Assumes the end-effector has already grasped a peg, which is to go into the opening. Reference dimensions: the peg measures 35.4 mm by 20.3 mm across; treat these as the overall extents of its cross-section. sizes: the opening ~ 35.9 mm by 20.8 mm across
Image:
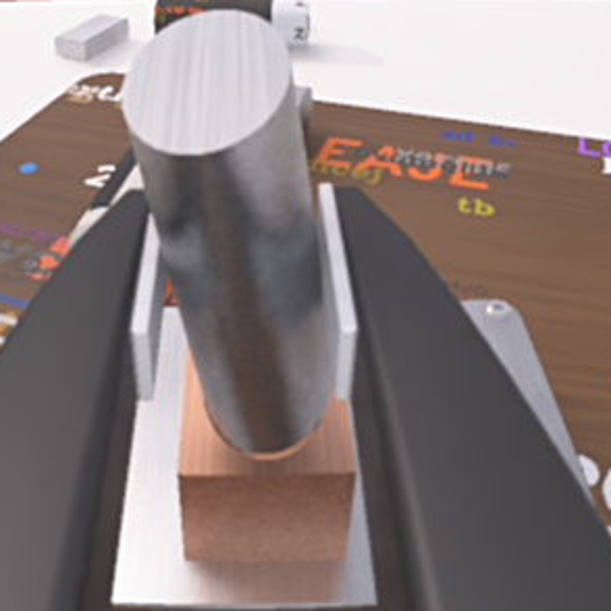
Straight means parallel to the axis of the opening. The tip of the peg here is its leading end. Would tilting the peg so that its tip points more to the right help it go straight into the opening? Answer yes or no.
no
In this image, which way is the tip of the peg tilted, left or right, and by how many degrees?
Right, 9 degrees
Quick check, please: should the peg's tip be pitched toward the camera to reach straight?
Yes
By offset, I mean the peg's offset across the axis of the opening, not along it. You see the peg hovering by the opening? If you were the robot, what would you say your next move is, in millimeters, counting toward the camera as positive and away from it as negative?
-8.4 mm
